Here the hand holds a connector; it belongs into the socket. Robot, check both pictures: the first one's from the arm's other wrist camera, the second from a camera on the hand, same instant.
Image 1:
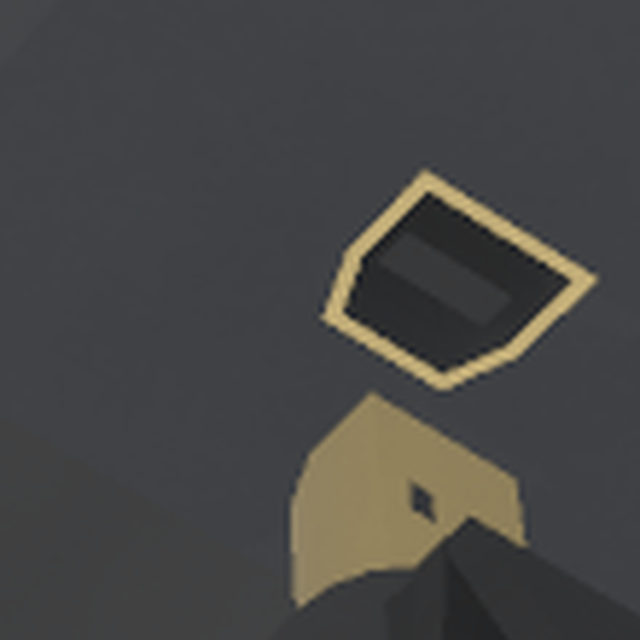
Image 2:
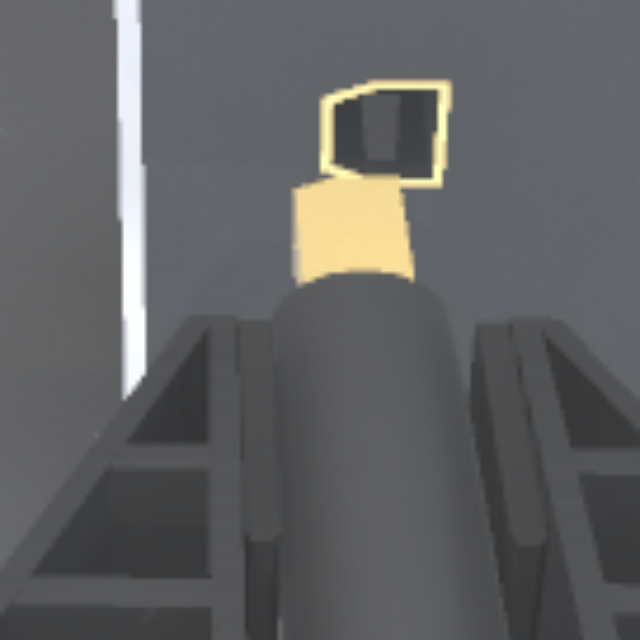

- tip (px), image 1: (390, 484)
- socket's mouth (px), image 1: (446, 290)
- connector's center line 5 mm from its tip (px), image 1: (399, 562)
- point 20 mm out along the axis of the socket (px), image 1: (481, 596)
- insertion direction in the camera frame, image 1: [0.03, -0.49, 0.87]
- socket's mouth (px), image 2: (383, 134)
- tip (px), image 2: (344, 217)
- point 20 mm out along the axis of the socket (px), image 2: (407, 323)
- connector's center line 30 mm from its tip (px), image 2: (385, 562)
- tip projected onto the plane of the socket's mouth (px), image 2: (335, 122)
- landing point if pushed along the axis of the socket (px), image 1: (377, 329)
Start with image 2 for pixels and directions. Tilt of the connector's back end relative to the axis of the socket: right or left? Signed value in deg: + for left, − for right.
-1
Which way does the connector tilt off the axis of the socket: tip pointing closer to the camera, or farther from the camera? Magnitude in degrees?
0°
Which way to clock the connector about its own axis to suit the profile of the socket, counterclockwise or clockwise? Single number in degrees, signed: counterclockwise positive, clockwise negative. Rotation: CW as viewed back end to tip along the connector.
0
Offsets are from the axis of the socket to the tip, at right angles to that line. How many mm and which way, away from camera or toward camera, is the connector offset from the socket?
1.6 mm toward the camera.
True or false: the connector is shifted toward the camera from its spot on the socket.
True
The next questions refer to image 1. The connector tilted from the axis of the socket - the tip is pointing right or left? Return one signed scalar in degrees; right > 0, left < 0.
-1
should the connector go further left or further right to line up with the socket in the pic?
further right
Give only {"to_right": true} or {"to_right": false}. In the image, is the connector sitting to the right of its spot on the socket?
{"to_right": false}
